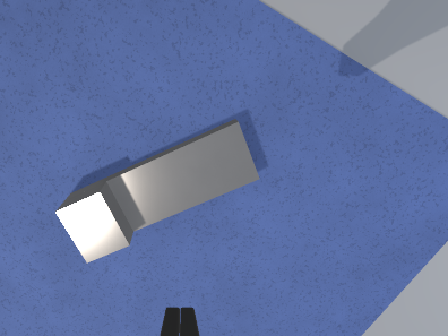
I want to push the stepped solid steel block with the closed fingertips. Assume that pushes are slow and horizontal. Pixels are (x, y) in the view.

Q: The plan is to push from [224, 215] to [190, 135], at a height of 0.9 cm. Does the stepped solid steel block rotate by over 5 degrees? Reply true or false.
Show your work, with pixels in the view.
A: In the view, it goes mostly up.
The center of mass is at [143, 196].
The push's line passes right of the center of mass.
Pushing up, right of the center of mass, turns it counterclockwise.
Answer: true
